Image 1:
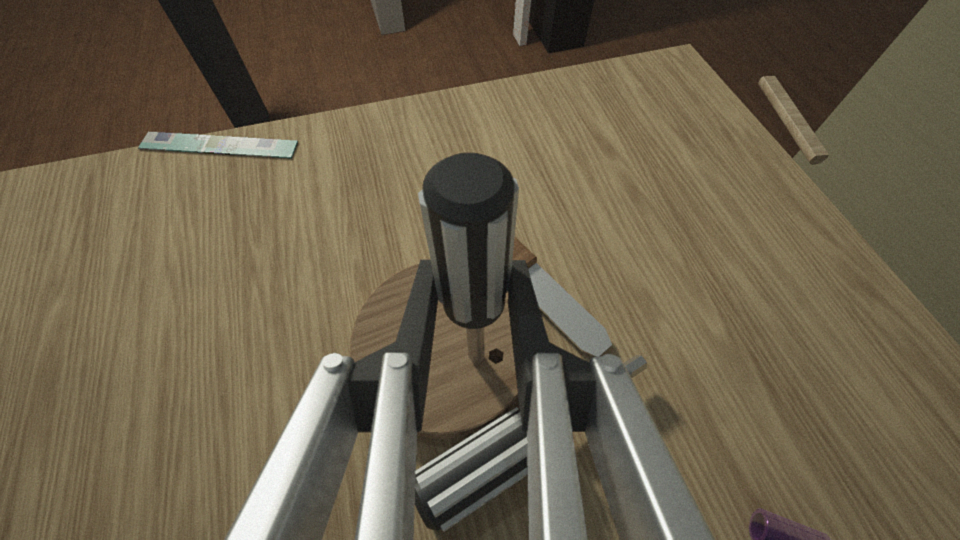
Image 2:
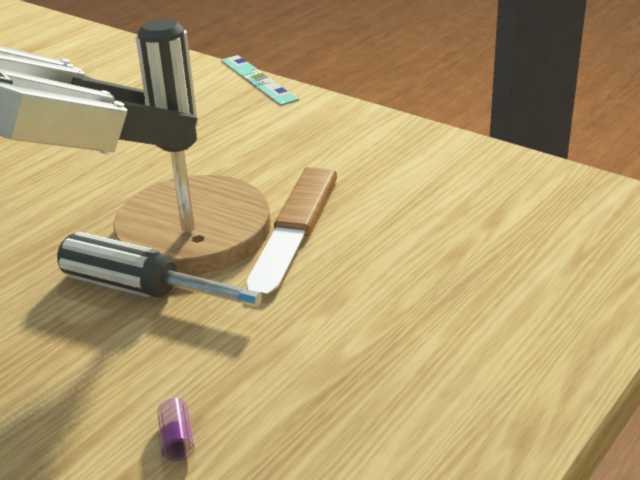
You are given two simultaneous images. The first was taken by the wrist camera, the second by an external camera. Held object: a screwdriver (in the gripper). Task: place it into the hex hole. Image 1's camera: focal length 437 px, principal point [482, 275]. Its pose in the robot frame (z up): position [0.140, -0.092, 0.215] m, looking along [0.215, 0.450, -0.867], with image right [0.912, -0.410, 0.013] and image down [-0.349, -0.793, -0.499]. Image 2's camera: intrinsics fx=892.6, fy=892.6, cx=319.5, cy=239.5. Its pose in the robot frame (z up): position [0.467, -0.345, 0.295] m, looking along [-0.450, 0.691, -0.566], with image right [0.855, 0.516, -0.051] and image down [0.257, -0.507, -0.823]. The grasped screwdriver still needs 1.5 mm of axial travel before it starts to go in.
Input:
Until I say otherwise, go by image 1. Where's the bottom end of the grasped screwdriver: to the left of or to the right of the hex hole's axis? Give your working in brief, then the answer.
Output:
Leading end at [476, 356], hex hole at [496, 356]
Gap along the axis ≈ 1.5 mm
Pushed straight in, it lands at [476, 358]
Its miss has a component of 19.4 px to the left
Scale that way ≈ 2.05 px/mm
Offset = 19.4 / 2.05 = 9.5 mm
Answer: Left

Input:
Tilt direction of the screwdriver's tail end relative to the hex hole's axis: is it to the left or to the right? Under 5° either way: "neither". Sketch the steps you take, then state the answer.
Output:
Leading end at [476, 356]
50 mm back along its center line: [474, 309]
If it were straight, that would be at [476, 313]
The difference has a component of 2.8 px to the left
At about 2.6 px/mm, that's 2.8 / 2.6 = 1.1 mm
Its tail end leans asin(1.1 / 50) = 1° that way, so its leading end points to the right
Answer: neither

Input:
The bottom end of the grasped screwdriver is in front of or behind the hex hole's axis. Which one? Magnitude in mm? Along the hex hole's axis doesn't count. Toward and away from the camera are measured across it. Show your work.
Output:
Image 1: leading end at [476, 356], hex hole at [496, 356]
Image 2: leading end at [188, 230], hex hole at [198, 238]
Let g be the gap along the axis, d the offset away from image 1's camera, and s the offset to the right in image 1
s ≈ -9.5 mm
In image 1 it looks -1.7 mm out along the axis: 0.34 g + 0.94 d + 0.06 s = -1.7
In image 2 it looks 5.9 mm out along the axis: 0.83 g + 0.18 d - 0.52 s = 5.9
Solving: g = 1.5 mm, d = -1.8 mm
Answer: 1.8 mm in front

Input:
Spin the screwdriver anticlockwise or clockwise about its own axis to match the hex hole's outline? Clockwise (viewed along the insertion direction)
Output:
Anticlockwise

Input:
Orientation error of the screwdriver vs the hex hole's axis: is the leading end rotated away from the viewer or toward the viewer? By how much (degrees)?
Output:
2° toward

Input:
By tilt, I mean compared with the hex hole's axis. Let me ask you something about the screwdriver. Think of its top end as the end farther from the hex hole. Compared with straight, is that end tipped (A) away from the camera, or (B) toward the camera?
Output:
A
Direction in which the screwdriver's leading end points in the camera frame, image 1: [0.01, 0.52, 0.85]
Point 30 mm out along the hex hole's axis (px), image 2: [191, 194]
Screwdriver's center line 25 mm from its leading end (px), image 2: [182, 192]
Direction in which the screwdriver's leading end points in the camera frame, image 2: [0.04, 0.84, 0.54]
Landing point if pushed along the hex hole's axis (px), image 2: [188, 232]

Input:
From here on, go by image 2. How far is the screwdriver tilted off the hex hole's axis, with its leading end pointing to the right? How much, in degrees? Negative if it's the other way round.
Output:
-1
